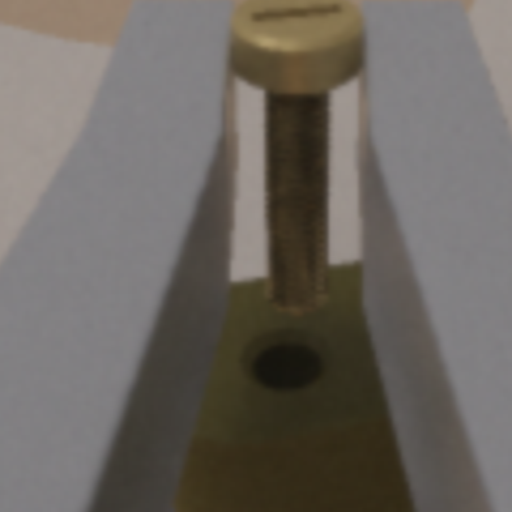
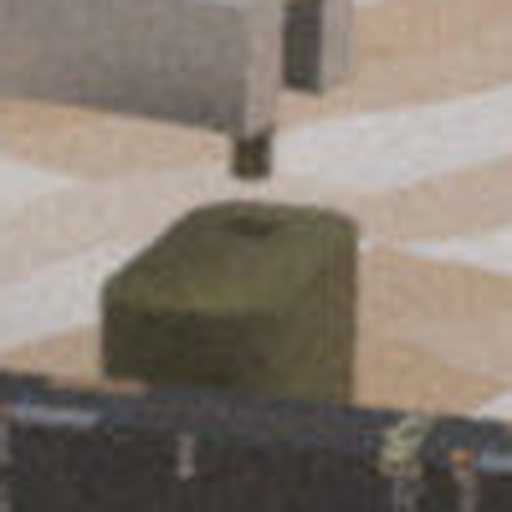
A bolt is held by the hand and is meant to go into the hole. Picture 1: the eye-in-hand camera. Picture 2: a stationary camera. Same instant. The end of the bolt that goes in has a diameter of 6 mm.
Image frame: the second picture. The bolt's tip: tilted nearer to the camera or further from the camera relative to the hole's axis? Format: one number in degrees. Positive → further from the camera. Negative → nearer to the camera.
4
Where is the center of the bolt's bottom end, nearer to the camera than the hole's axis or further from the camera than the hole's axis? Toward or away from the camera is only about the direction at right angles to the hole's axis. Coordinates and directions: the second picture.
nearer
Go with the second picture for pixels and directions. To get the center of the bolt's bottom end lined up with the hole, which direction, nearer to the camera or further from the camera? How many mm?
2 mm further
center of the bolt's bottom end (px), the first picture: (297, 295)
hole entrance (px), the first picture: (286, 358)
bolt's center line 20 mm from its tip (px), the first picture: (297, 114)
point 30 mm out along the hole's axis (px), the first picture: (266, 101)
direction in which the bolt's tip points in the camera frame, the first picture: [0.00, 0.91, 0.40]
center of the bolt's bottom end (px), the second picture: (250, 175)
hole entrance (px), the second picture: (249, 225)
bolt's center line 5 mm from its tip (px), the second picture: (252, 139)
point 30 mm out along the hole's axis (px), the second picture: (253, 3)
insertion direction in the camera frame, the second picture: [0.01, 0.98, 0.21]
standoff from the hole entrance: 7 mm
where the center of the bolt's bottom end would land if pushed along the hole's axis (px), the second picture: (249, 228)
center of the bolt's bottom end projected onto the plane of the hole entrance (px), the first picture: (301, 352)
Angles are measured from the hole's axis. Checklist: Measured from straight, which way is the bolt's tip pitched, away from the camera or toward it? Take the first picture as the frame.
The tip is pitched 3° toward the camera.
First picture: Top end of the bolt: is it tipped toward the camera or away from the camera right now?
away
